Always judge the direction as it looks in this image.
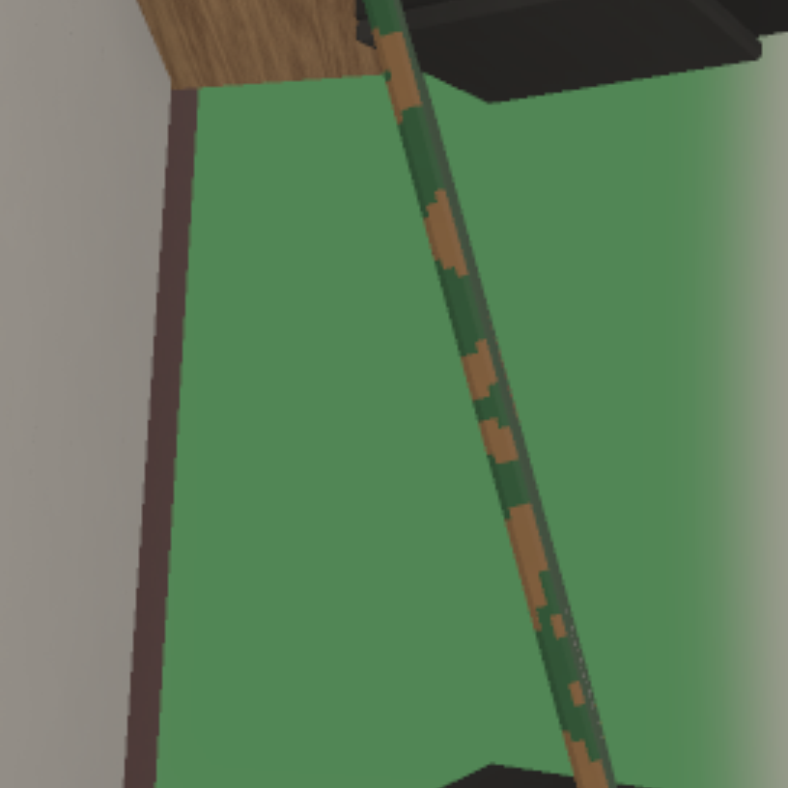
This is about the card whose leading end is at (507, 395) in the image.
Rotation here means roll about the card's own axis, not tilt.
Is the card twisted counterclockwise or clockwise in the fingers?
Counterclockwise
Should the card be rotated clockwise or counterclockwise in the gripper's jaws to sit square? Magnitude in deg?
Clockwise, 15 degrees
